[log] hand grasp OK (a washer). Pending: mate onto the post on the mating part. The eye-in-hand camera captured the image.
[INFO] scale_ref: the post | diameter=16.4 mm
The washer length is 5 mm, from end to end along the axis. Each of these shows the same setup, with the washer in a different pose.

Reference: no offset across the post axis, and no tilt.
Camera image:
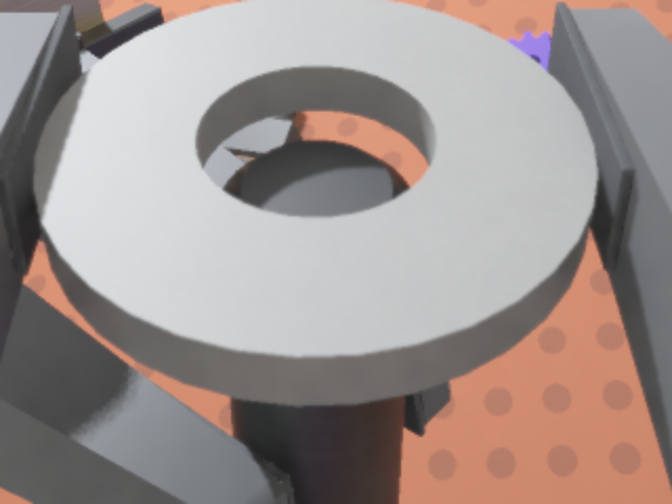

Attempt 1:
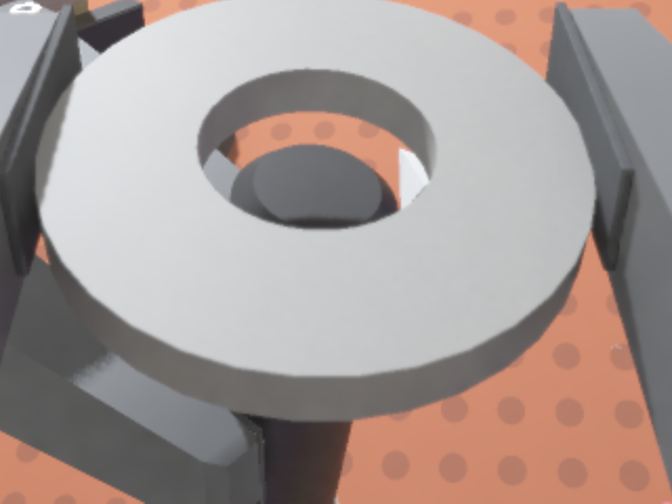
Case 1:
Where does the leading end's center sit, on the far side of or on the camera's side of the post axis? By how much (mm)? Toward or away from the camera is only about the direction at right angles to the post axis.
11.6 mm to the camera's side

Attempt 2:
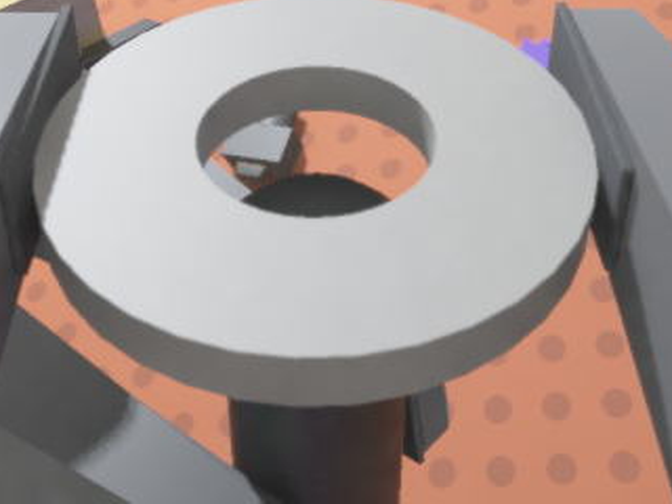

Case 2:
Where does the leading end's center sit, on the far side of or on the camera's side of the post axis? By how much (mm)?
1.1 mm to the far side

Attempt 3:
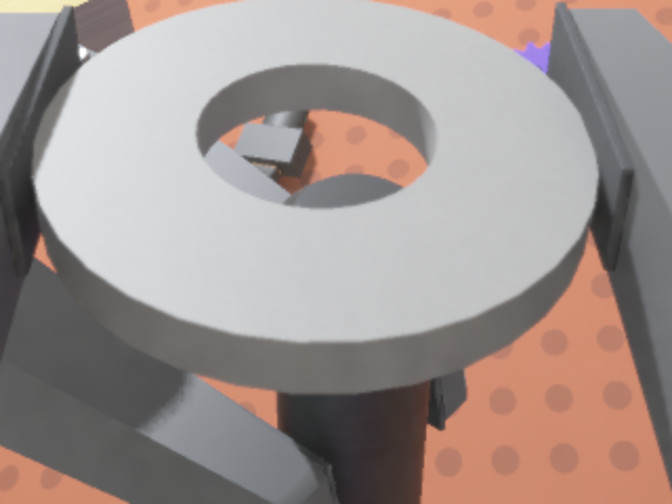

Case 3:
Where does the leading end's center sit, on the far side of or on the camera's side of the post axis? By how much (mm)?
9.4 mm to the camera's side

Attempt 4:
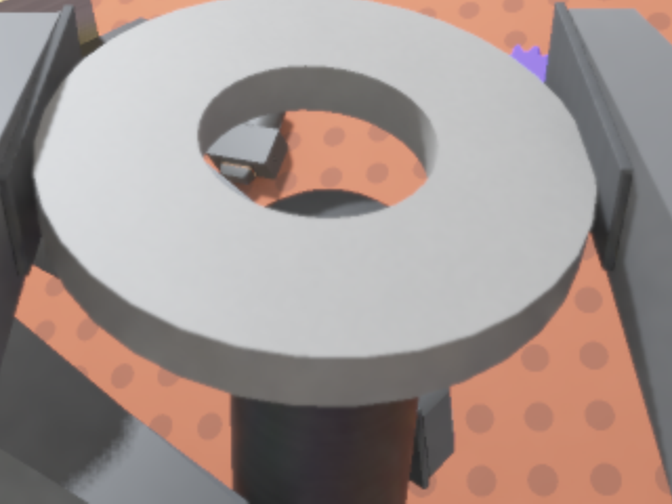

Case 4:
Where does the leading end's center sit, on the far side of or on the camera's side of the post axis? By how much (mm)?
4.4 mm to the far side

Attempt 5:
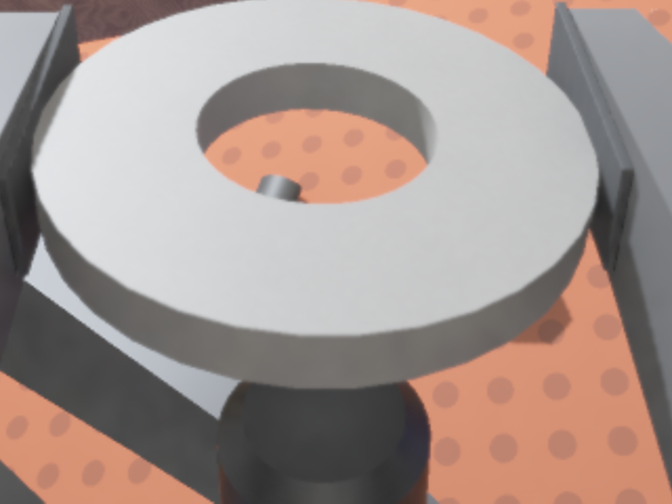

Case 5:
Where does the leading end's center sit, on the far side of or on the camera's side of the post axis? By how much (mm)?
12.3 mm to the far side

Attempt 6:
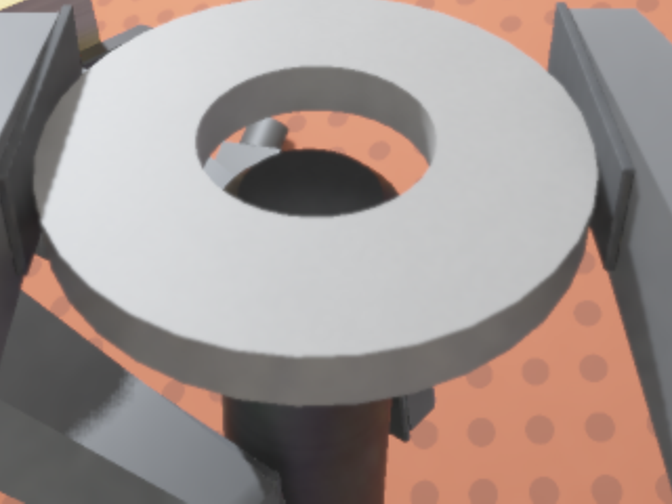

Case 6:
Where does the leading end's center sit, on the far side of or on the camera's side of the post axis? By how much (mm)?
3.0 mm to the camera's side

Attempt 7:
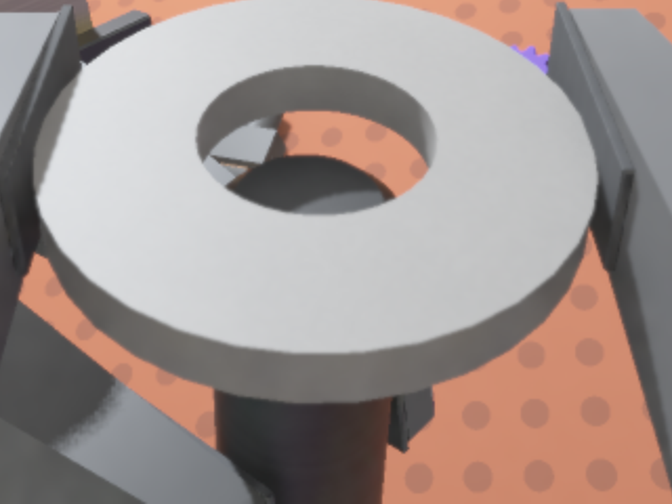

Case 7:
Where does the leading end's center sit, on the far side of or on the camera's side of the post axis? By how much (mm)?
0.6 mm to the far side
